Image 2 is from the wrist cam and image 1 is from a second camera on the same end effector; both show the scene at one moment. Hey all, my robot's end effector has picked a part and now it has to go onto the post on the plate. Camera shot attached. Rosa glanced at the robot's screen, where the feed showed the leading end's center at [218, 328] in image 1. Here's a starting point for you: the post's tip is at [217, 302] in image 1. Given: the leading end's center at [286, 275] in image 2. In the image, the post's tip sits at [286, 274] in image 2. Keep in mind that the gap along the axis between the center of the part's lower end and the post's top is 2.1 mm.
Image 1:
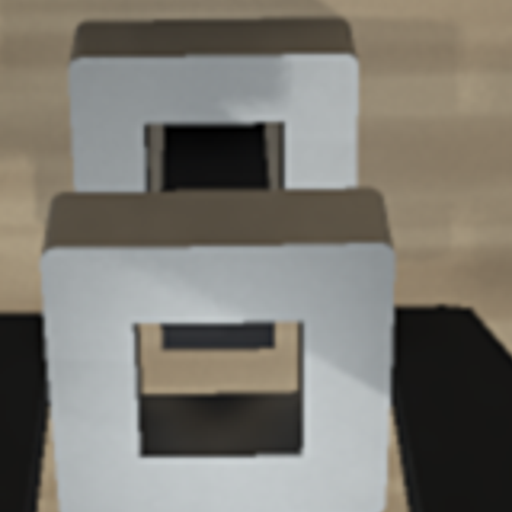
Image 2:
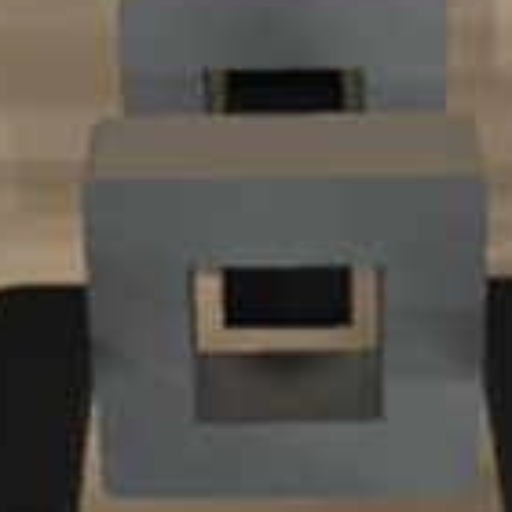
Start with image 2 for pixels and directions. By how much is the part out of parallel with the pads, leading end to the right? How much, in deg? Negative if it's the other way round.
0.0
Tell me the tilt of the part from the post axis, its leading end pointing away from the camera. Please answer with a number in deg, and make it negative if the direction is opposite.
+0.1
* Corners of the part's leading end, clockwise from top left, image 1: [48, 190], [384, 185], [375, 451], [67, 456]
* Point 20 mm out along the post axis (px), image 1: [221, 447]
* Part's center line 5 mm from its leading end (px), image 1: [219, 363]
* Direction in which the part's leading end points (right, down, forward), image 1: [-0.03, -0.29, 0.96]
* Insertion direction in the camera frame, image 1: [-0.03, -0.29, 0.96]
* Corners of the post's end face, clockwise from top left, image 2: [218, 219], [353, 217], [353, 327], [222, 329]
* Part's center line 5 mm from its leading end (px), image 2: [286, 314]
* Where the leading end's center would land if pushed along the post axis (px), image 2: [286, 260]
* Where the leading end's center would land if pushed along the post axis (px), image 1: [218, 315]
